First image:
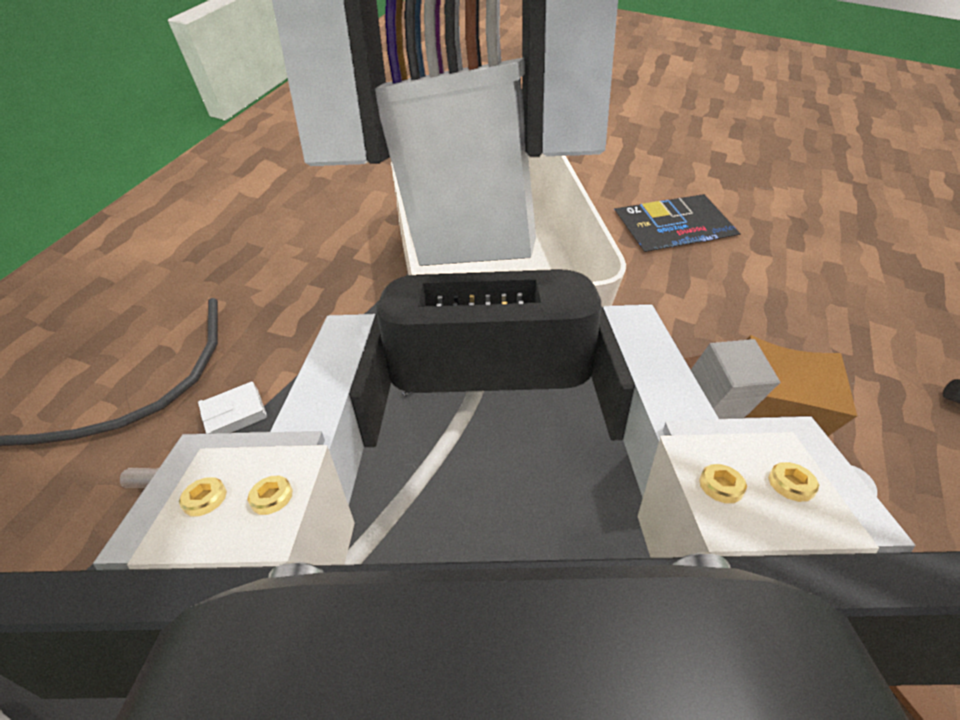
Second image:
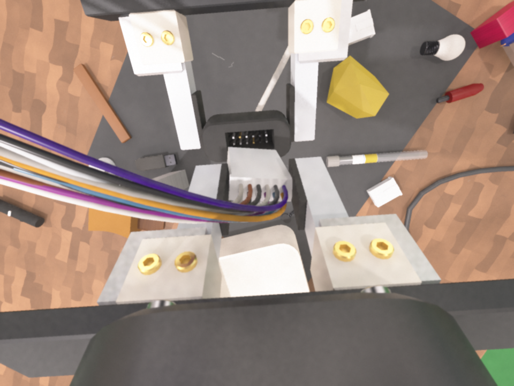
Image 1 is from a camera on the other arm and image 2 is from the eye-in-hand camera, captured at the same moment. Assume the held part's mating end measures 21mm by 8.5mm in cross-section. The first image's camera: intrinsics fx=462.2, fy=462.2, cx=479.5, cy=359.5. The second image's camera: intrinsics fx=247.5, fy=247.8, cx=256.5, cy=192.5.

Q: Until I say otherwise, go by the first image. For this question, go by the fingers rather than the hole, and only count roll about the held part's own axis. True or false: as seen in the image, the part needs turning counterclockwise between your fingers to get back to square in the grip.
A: True
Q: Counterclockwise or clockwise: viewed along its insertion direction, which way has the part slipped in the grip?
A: It has slipped clockwise in the grip.
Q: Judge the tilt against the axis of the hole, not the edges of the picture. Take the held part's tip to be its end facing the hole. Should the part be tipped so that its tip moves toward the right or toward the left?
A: Its tip should move toward the left.
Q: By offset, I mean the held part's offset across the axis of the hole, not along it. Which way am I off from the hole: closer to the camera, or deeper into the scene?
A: Deeper into the scene.
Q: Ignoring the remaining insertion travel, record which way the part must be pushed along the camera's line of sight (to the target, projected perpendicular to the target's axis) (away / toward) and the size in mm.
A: Toward, 5.8 mm
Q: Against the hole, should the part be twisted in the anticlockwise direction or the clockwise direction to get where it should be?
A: anticlockwise
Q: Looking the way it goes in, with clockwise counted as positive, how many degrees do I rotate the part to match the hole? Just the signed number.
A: -10.8
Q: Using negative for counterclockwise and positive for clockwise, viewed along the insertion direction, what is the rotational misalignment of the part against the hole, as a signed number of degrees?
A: +10.8°
